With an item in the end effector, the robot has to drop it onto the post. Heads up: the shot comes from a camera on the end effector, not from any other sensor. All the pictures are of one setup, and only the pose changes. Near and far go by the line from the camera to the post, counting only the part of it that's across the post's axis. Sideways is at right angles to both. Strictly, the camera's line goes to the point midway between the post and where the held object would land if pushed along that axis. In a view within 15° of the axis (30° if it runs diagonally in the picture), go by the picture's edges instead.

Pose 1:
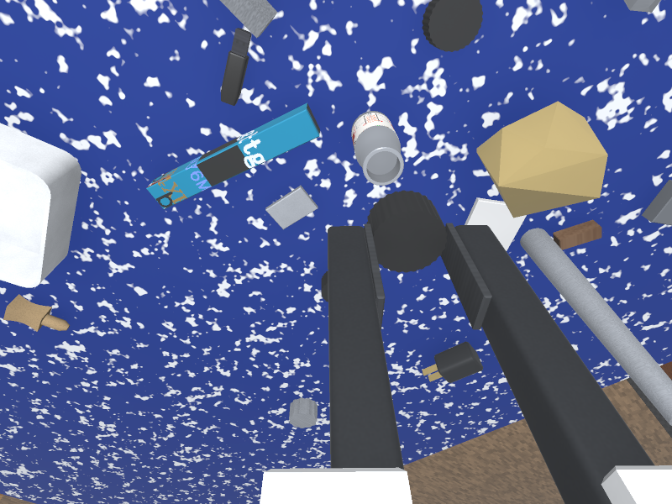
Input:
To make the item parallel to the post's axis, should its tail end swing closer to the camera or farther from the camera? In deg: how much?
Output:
0.0 degrees
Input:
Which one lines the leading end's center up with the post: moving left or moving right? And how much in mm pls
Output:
0.0 mm
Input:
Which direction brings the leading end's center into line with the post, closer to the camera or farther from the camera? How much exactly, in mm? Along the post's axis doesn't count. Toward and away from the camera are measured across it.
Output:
0.0 mm
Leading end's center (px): [401, 221]
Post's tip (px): [383, 167]
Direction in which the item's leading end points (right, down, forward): [0.00, -0.58, 0.82]

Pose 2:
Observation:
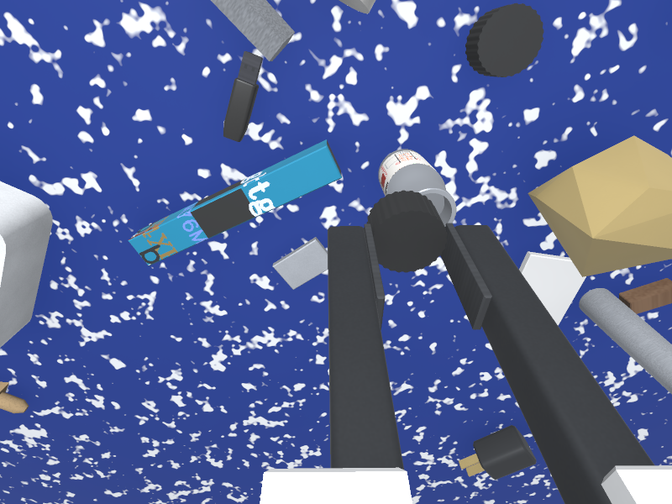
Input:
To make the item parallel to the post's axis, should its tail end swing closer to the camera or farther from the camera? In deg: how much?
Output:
Closer, 6.9 degrees
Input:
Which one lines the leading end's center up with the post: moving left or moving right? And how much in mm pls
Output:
Right, 10.9 mm
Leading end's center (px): [401, 221]
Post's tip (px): [429, 213]
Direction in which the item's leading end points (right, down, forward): [0.00, -0.58, 0.82]

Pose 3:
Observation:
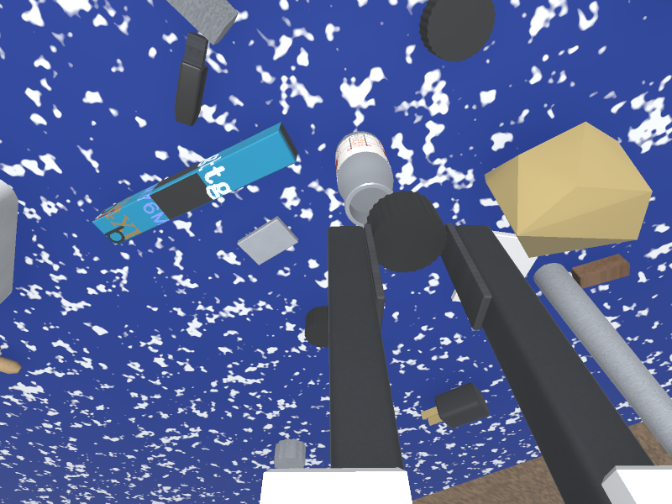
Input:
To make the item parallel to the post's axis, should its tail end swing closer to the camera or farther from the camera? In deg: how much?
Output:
Farther, 0.1 degrees
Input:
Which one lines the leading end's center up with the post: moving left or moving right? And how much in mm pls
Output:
Left, 10.0 mm
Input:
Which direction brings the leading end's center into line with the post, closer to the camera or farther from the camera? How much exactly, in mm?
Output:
Closer, 5.6 mm
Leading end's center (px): [400, 221]
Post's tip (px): [370, 206]
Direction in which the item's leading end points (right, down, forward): [-0.02, -0.57, 0.82]

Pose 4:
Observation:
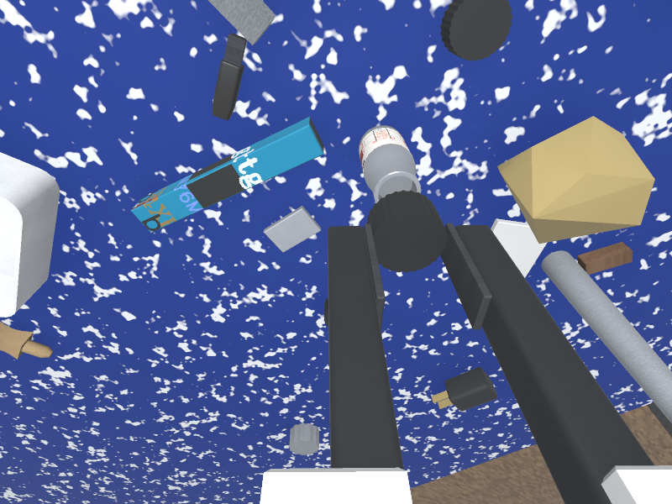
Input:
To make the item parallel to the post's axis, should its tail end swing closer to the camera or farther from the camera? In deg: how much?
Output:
0.0 degrees
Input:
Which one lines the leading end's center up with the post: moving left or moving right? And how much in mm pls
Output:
Right, 2.3 mm
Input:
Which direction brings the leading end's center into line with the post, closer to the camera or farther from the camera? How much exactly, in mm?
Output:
Farther, 1.0 mm
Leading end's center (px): [401, 221]
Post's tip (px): [397, 193]
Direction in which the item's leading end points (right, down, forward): [0.00, -0.58, 0.82]

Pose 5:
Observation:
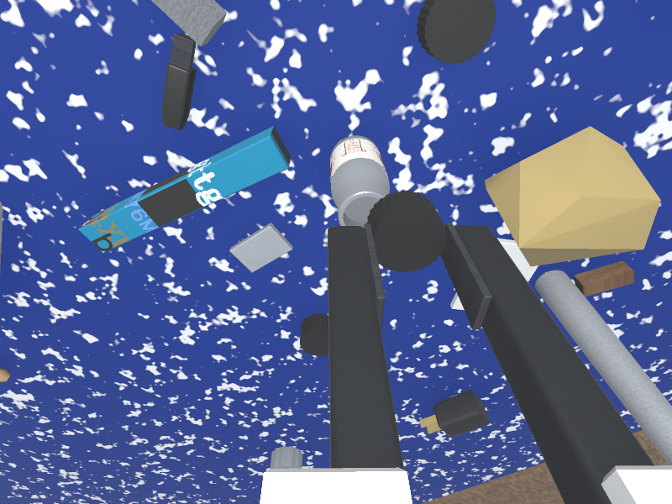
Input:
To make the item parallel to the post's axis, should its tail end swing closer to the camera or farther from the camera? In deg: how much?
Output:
Farther, 0.3 degrees
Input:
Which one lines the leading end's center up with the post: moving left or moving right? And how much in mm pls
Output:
Left, 13.0 mm
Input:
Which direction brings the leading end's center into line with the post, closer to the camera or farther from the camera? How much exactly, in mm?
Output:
Closer, 6.6 mm
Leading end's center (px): [401, 221]
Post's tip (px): [365, 216]
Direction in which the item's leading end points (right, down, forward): [0.00, -0.57, 0.82]

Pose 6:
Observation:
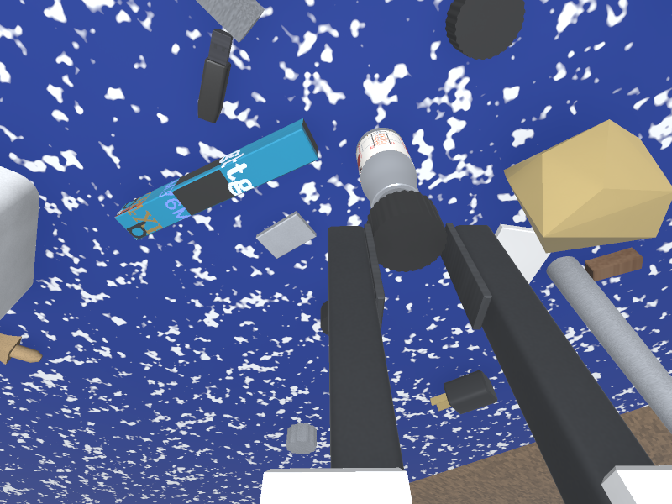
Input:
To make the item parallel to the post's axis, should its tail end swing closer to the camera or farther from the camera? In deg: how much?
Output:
0.0 degrees
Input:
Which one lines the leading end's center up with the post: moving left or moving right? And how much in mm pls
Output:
Left, 0.2 mm
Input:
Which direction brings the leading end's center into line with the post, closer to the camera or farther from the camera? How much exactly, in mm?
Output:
Closer, 0.3 mm
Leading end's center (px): [401, 220]
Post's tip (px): [396, 206]
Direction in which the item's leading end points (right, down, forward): [-0.01, -0.61, 0.79]

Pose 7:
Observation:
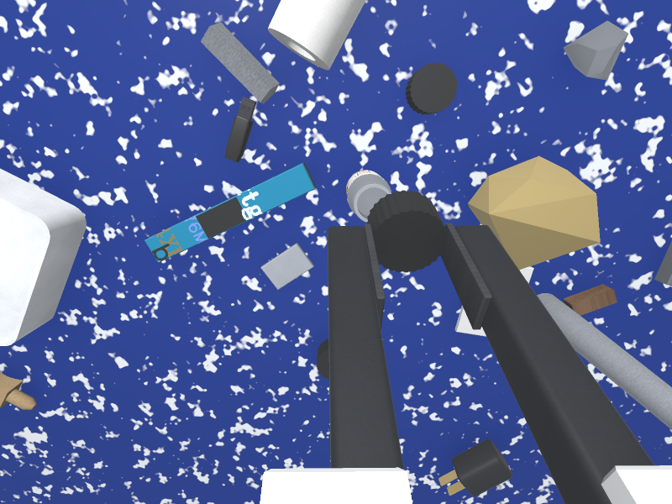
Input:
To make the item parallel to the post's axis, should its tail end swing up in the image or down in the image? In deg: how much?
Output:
Up, 19.1 degrees
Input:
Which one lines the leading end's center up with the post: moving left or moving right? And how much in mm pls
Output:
Left, 6.1 mm
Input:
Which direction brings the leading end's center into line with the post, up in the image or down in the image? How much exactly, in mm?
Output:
Down, 1.5 mm
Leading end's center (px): [401, 221]
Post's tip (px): [373, 204]
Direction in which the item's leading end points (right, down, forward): [0.00, -0.58, 0.82]

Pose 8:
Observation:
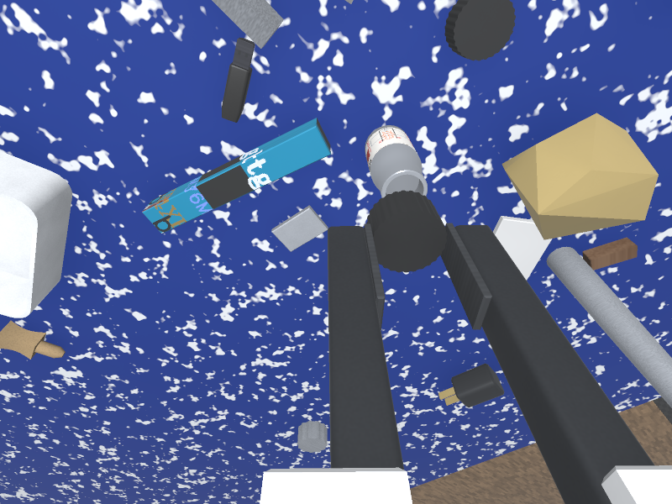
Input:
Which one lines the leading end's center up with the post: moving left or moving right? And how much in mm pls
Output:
Right, 5.5 mm
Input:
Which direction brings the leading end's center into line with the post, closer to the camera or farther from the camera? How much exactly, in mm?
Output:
Farther, 3.6 mm
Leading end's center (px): [401, 221]
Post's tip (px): [404, 191]
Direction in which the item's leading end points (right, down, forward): [-0.01, -0.58, 0.82]
